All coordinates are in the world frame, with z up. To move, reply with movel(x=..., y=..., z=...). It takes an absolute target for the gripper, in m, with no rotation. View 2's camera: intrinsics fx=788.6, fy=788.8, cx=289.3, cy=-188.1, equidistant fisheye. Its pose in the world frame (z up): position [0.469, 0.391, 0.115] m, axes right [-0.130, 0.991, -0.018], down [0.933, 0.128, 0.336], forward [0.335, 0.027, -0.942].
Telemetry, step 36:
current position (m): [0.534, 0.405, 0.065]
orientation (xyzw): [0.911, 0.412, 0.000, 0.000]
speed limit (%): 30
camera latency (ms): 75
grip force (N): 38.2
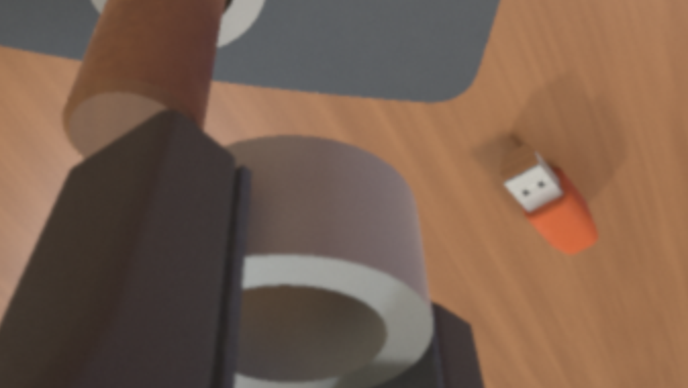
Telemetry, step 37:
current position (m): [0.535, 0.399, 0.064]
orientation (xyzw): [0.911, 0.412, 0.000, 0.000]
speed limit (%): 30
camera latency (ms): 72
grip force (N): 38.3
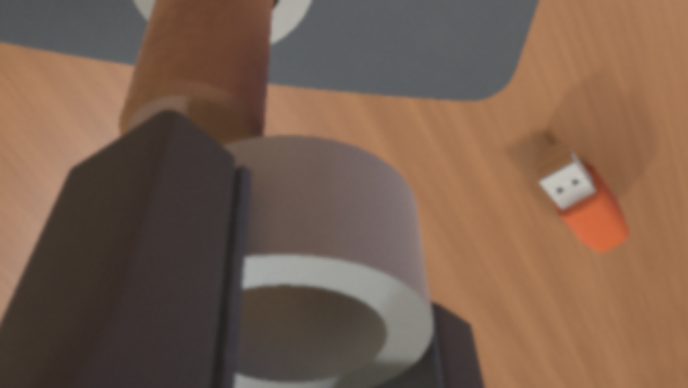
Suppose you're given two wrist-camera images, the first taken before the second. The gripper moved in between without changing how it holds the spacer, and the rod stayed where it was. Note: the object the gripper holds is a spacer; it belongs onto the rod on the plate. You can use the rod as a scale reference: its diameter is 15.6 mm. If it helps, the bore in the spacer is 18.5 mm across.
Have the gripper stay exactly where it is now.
movel(x=0.535, y=0.399, z=0.064)

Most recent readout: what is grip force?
38.3 N

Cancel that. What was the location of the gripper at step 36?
[0.534, 0.405, 0.065]
